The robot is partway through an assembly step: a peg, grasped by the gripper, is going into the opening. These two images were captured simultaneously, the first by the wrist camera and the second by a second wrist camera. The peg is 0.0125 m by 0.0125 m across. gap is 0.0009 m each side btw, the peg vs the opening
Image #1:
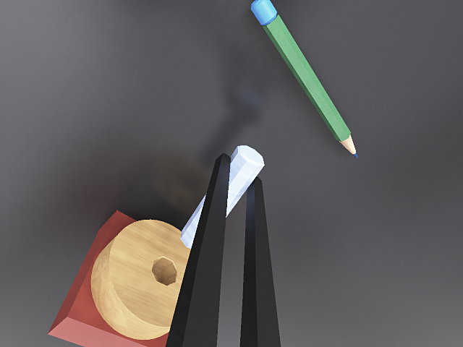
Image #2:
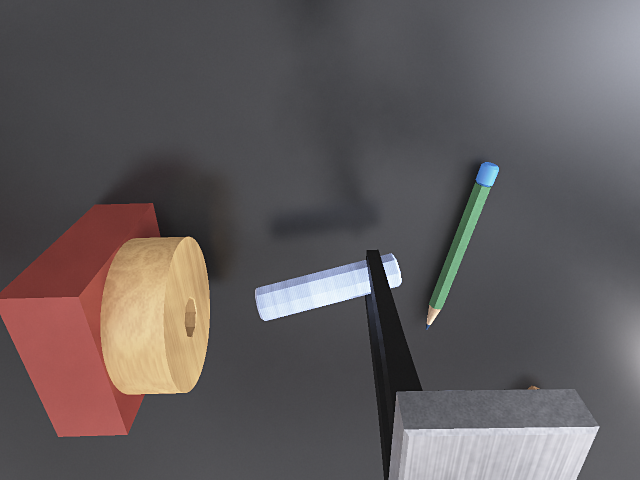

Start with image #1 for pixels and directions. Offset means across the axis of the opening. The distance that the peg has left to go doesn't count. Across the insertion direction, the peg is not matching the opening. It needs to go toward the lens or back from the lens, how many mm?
Toward the lens, 2.1 mm.

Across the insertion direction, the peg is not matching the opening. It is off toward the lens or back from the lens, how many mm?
Back from the lens, 2.1 mm.

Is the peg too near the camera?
No

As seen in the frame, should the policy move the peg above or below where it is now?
Below

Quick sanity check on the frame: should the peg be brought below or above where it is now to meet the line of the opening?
Below

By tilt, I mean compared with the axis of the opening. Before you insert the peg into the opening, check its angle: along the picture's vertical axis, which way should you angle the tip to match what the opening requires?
Up

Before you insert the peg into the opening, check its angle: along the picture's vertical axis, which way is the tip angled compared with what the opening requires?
Down

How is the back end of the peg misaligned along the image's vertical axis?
Tilted up
